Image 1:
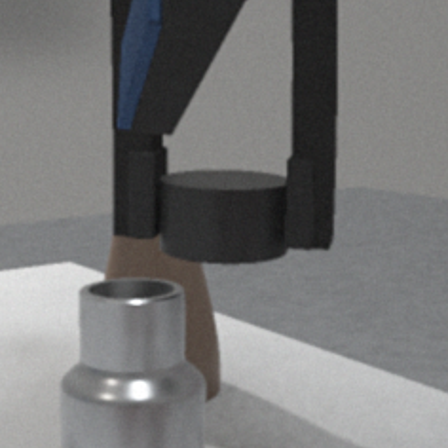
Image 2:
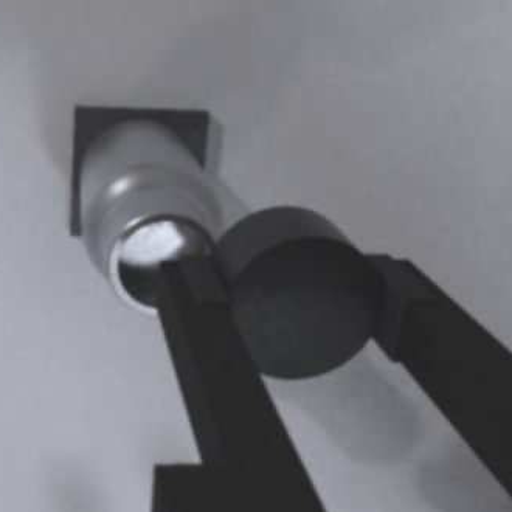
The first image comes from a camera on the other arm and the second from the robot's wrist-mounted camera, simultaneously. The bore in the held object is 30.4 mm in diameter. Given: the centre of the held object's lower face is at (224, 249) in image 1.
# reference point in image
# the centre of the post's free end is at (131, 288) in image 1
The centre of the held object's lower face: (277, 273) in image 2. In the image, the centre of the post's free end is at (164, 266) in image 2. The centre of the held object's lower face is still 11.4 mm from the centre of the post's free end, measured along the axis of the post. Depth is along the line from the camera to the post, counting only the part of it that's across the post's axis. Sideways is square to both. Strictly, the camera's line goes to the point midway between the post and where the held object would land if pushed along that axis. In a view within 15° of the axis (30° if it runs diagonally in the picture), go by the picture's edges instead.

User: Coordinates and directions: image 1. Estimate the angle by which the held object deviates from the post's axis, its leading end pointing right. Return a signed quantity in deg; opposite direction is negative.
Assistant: -1

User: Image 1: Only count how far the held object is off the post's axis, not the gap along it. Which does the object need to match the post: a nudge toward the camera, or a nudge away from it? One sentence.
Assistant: It needs a nudge away from the camera.

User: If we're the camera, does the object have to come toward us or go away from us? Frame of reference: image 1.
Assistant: away from us

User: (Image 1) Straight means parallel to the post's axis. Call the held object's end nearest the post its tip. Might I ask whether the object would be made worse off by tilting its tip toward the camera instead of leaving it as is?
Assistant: No

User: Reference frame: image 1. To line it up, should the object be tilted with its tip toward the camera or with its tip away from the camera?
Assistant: Tilt it 2° with its tip toward the camera.

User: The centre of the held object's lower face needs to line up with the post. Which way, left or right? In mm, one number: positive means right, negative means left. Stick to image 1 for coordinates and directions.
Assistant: -25.5

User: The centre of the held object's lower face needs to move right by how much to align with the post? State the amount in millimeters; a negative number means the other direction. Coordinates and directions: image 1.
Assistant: -25.5
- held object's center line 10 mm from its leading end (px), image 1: (224, 212)
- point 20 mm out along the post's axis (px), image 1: (130, 217)
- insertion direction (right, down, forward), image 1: [0.05, 0.98, 0.18]
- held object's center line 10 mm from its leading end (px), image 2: (289, 292)
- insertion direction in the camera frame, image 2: [0.01, -0.36, 0.93]
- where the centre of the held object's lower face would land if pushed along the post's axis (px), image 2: (265, 256)
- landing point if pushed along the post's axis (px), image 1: (224, 290)
